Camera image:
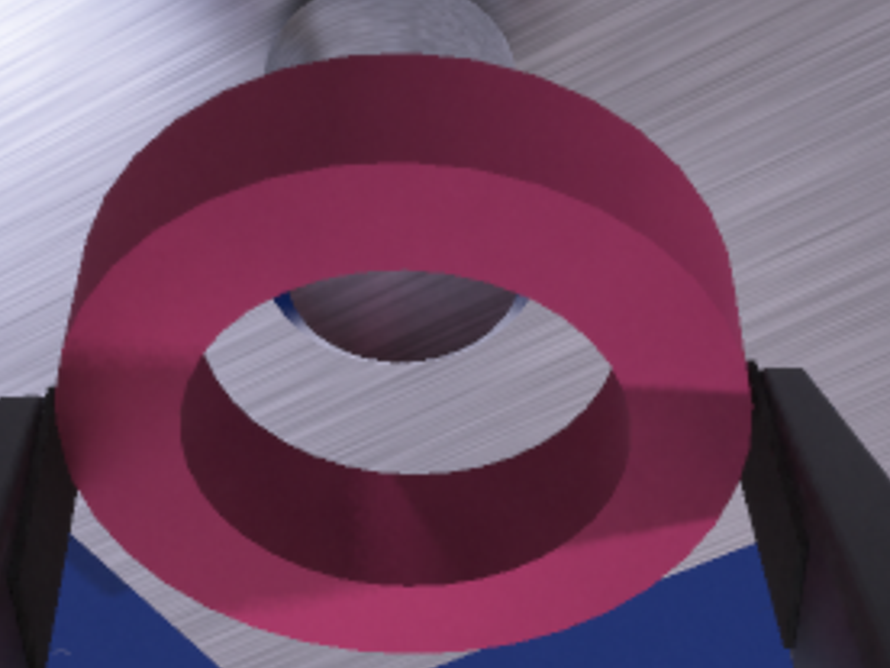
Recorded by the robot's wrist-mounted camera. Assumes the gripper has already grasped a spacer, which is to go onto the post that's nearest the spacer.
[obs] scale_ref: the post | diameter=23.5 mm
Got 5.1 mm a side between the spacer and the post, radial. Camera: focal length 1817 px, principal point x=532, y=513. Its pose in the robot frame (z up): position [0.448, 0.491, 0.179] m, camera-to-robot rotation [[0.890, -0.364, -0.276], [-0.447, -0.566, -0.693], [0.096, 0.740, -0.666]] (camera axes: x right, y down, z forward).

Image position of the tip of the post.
x=405, y=276
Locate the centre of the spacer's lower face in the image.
x=410, y=329
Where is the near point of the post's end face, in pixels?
x=397, y=182
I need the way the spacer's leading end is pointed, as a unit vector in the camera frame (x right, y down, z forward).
[-0.02, -0.74, 0.67]
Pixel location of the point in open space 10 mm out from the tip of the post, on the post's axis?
x=411, y=359
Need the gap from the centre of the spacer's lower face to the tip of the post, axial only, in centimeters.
0.81 cm
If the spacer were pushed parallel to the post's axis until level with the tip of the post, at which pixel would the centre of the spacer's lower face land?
x=405, y=263
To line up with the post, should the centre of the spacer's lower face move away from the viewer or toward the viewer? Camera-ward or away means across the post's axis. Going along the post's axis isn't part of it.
Away
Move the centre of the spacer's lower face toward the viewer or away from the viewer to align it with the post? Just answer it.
Away
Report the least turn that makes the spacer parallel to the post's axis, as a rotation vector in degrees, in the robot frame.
[2, 4, 0]
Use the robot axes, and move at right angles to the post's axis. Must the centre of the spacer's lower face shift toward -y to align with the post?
Yes
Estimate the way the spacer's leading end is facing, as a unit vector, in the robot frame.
[0.07, -0.03, -1.00]
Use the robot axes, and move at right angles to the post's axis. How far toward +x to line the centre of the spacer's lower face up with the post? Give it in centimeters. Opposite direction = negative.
-0.08
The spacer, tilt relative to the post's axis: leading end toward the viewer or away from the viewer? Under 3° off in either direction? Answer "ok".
ok
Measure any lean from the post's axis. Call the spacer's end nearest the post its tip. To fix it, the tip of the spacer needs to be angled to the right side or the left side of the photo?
It needs to be angled to the left side.
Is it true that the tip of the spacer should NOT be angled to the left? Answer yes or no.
no
